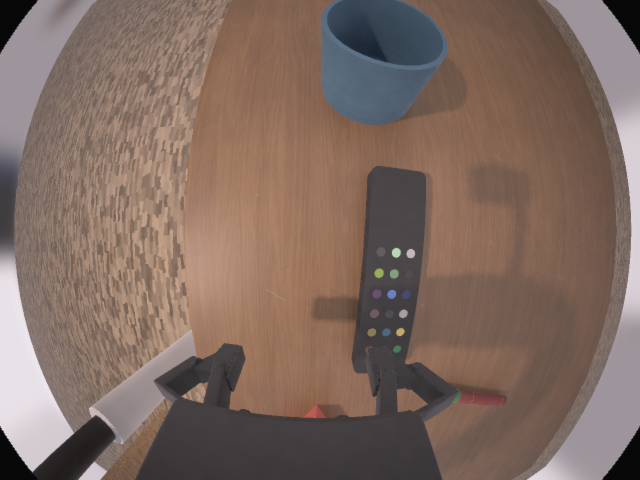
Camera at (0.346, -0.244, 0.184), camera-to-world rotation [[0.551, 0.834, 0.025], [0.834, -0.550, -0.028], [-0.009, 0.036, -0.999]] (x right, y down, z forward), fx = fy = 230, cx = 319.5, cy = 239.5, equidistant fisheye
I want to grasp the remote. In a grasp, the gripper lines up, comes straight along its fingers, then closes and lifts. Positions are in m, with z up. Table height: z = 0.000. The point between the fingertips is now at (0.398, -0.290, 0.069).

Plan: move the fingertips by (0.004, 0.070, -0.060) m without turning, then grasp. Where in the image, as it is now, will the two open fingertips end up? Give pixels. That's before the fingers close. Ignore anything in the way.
(342, 275) and (426, 272)

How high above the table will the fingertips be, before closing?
0.009 m

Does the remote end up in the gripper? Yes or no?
Yes

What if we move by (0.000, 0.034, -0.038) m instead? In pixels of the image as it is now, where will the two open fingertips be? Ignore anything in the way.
(298, 304) and (397, 302)

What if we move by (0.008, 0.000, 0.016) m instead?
(244, 377) and (379, 380)

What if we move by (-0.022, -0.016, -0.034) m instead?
(225, 314) and (321, 319)

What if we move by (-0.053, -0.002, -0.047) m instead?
(222, 266) and (314, 268)
